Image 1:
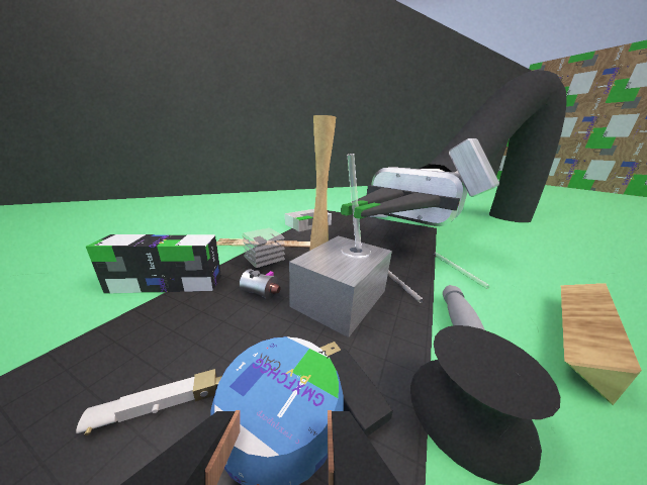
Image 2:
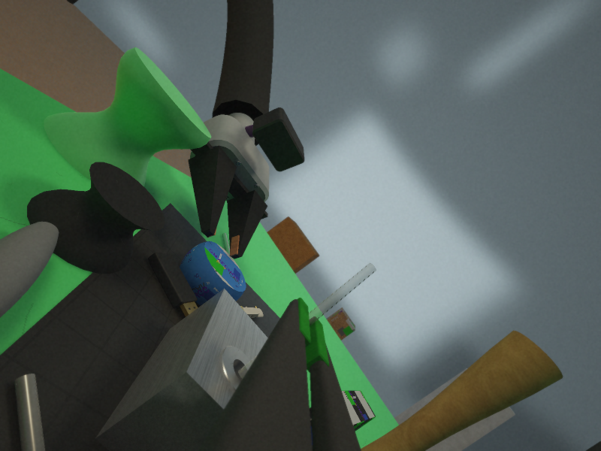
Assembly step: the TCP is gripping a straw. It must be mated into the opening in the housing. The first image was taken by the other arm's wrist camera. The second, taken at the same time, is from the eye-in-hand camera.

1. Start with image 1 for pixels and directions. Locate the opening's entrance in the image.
(355, 250)
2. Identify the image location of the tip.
(358, 247)
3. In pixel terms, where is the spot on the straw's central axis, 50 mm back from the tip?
(353, 192)
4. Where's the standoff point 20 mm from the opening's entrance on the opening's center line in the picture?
(358, 227)
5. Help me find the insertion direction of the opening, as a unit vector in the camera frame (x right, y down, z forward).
[-0.05, 0.92, 0.38]
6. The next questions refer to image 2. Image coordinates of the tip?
(241, 375)
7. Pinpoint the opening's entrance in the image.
(241, 370)
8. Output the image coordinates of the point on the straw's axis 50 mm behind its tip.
(330, 302)
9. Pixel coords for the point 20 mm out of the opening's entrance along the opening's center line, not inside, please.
(277, 345)
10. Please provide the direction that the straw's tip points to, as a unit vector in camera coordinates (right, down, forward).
[-0.79, 0.58, -0.22]
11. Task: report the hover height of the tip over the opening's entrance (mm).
1.0 mm
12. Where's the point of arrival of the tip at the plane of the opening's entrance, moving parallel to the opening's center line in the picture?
(239, 377)
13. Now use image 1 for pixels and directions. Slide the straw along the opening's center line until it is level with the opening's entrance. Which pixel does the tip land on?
(358, 248)
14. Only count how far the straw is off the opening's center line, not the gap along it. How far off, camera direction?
3.7 mm too far from the camera.
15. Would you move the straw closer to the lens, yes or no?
Yes
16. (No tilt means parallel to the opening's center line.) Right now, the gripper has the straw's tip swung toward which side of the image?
Right
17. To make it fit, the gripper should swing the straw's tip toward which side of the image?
Left
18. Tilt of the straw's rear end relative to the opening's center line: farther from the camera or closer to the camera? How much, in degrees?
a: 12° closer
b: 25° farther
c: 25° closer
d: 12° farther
a
